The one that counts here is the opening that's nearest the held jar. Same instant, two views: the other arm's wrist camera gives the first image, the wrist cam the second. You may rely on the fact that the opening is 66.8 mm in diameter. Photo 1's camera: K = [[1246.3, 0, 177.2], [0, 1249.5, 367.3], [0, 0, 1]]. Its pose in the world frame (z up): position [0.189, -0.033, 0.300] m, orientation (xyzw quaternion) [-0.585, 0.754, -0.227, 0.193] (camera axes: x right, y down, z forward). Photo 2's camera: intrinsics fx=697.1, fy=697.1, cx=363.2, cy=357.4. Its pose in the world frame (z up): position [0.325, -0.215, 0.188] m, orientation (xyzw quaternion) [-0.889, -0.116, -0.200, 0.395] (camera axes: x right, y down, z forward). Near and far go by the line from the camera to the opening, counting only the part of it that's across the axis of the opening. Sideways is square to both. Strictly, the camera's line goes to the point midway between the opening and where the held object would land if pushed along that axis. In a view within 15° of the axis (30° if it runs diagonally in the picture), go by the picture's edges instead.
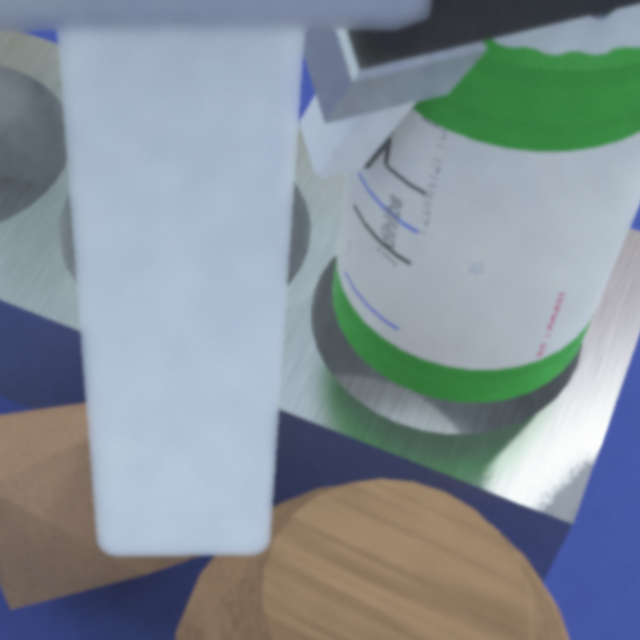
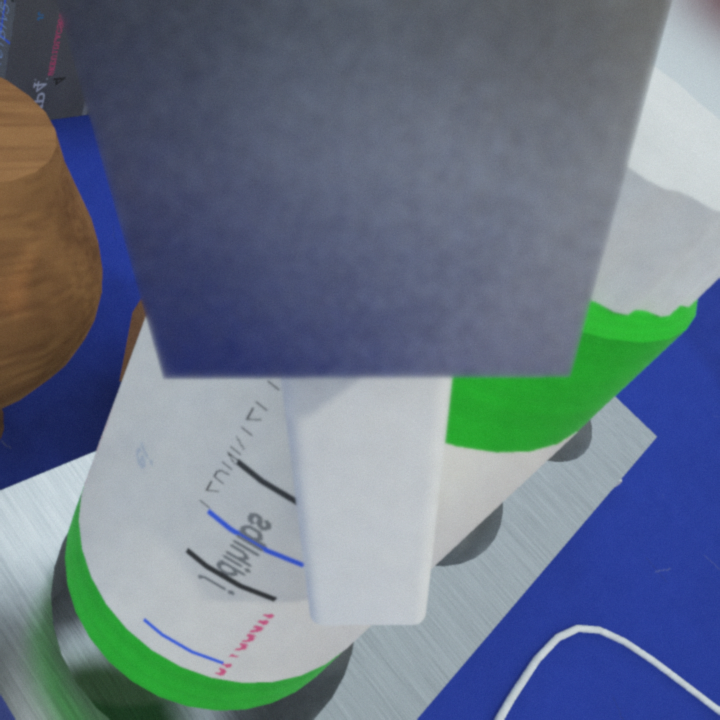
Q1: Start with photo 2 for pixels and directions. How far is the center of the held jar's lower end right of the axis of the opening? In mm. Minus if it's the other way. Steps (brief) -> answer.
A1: Leading end at (219, 558), opening at (217, 587)
Gap along the axis ≈ 11.0 mm
Pushed straight in, it lands at (203, 583)
Its miss has a component of 14.1 px left
Scale that way ≈ 4.63 px/mm
Offset = 14.1 / 4.63 = 3.0 mm
Answer: -3.0
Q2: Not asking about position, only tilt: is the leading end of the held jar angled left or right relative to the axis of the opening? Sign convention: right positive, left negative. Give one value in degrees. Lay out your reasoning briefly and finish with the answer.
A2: Leading end at (219, 558)
30 mm back along its center line: (273, 478)
If it were straight, that would be at (273, 478)
The difference has a component of 0.3 px left
At about 5.57 px/mm, that's 0.3 / 5.57 = 0.1 mm
Its upper end leans asin(0.1 / 30) = 0° that way
Answer: 0
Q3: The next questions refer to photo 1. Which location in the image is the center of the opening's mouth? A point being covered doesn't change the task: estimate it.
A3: (445, 319)
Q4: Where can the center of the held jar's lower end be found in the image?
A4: (457, 302)
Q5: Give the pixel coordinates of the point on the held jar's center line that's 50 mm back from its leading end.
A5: (495, 154)
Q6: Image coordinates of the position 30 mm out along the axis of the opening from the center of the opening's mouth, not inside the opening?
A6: (465, 240)
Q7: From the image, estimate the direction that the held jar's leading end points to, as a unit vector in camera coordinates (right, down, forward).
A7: [0.03, 0.57, 0.82]
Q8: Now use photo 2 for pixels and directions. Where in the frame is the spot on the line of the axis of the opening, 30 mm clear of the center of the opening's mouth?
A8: (268, 515)
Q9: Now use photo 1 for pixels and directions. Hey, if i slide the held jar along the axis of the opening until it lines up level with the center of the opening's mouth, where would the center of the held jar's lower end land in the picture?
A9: (450, 329)
